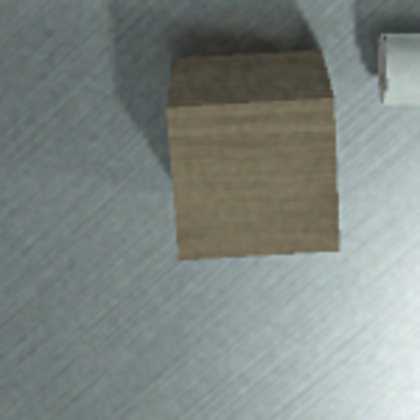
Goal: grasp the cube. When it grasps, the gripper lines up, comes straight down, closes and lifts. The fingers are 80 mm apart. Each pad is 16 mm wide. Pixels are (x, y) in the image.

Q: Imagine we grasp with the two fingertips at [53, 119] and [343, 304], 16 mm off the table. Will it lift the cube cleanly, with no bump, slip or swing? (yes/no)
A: no
